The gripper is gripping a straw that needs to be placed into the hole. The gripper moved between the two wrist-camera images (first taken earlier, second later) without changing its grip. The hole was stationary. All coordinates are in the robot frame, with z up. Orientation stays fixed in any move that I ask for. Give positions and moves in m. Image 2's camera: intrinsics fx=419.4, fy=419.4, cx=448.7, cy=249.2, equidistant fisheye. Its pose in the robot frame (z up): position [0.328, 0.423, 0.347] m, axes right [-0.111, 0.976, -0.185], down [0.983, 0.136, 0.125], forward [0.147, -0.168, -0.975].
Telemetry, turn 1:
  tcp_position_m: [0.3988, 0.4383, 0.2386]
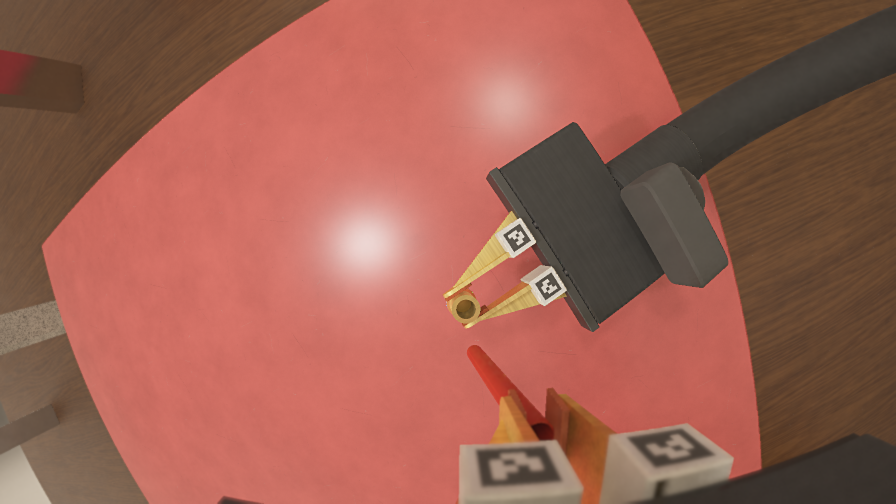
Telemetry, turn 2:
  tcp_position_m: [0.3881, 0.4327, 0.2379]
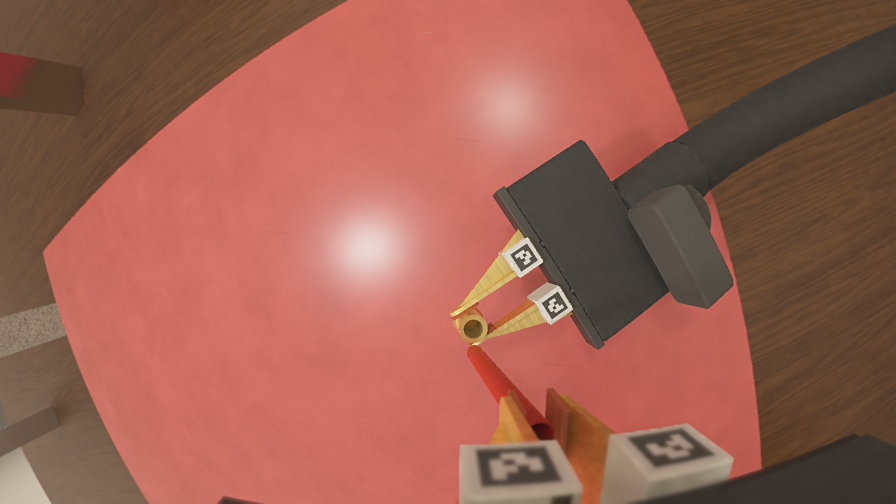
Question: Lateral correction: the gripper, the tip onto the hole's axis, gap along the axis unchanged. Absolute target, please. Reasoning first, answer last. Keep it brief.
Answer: Now at [0.3881, 0.4327, 0.2379]
Move by [-0.0132, -0.0026, -0.0018]
x: 0.3881 - 0.0132 = 0.3749
y: 0.4327 - 0.0026 = 0.4301
z: 0.2379 - 0.0018 = 0.2361
=> [0.3749, 0.4301, 0.2361]
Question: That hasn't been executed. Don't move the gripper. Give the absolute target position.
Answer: [0.3881, 0.4327, 0.2379]
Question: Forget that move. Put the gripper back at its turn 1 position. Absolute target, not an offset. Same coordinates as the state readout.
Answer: [0.3988, 0.4383, 0.2386]
